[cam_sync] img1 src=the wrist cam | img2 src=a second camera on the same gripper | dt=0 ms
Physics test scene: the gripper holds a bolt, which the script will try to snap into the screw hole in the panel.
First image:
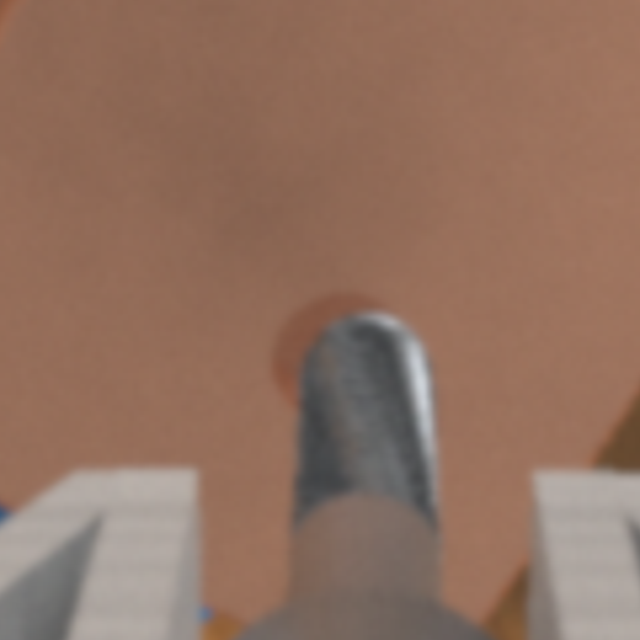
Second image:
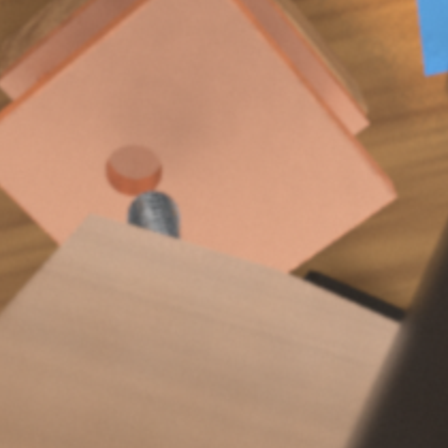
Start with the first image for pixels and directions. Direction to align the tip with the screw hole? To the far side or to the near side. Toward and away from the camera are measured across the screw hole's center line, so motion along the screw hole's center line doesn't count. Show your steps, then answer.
The first image: tip at [366, 372], screw hole at [342, 359]
The second image: tip at [153, 214], screw hole at [133, 171]
Let g be the gap along the axis, d the offset away from the first image's camera, and s the offset to the right in the first image
s ≈ 0.9 mm
In the first image it looks 0.8 mm out along the axis: 0.38 g + 0.93 d - 0.01 s = 0.8
In the second image it looks 4.5 mm out along the axis: 0.43 g + 0.05 d + 0.9 s = 4.5
Solving: g = 8.9 mm, d = -2.8 mm
So: far side
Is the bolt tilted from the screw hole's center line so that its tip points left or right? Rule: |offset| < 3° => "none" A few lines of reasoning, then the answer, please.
Tip at [366, 372]
20 mm back along its center line: [365, 567]
If it were straight, that would be at [421, 567]
The difference has a component of 54.4 px left
At about 26.4 px/mm, that's 54.4 / 26.4 = 2.1 mm
Its back end leans asin(2.1 / 20) = 6° that way, so its tip points right
So: right
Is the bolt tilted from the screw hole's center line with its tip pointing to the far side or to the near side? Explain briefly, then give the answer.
Tip at [366, 372]
20 mm back along its center line: [365, 567]
If it were straight, that would be at [421, 567]
The difference has a component of 13.5 px to the near side
At about 23.68 px/mm, that's 13.5 / 23.68 = 0.6 mm
Its back end leans asin(0.6 / 20) = 2° that way, so its tip points to the far side
So: far side
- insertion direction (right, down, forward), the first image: [-0.14, -0.32, 0.94]
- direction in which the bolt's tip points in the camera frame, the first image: [-0.03, -0.32, 0.95]
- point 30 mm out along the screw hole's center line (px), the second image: [116, 306]
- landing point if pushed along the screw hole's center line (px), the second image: [156, 179]
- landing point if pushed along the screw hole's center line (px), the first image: [347, 303]
